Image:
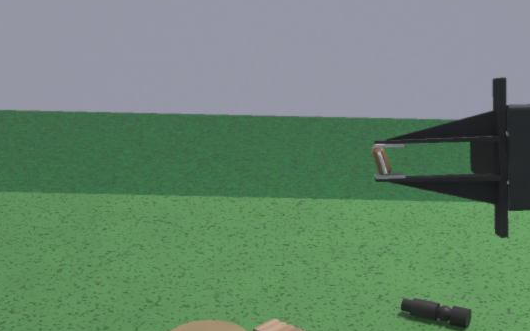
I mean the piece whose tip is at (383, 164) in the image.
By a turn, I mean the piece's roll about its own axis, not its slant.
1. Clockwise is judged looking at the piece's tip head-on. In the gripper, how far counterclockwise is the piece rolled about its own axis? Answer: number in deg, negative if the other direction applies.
16

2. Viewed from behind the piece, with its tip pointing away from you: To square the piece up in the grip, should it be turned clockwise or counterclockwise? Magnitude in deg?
Counterclockwise, 16°

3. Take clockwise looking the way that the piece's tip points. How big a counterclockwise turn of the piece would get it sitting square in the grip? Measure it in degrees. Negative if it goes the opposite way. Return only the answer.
16
